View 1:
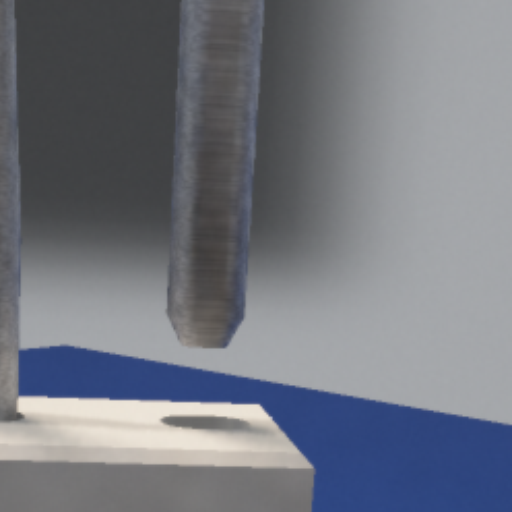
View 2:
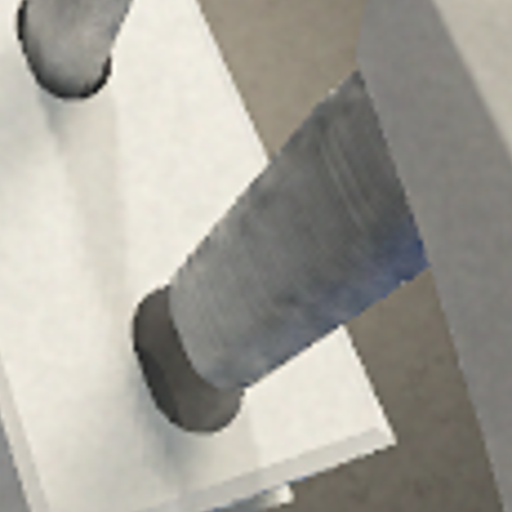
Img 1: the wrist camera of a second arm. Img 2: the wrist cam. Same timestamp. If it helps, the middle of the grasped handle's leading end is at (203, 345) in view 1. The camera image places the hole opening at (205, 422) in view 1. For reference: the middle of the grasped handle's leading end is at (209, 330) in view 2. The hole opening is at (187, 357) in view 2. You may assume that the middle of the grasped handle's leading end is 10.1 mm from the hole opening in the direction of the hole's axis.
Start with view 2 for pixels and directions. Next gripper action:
Shift the grasped handle 0.8 mm down in the image. Then guide it straight in.
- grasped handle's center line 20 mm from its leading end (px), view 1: (212, 188)
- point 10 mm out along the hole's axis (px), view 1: (209, 346)
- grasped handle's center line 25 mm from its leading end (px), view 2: (268, 277)
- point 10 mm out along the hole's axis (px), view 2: (206, 341)
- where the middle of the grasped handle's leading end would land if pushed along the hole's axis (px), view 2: (190, 347)
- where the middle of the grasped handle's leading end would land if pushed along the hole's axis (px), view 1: (199, 421)
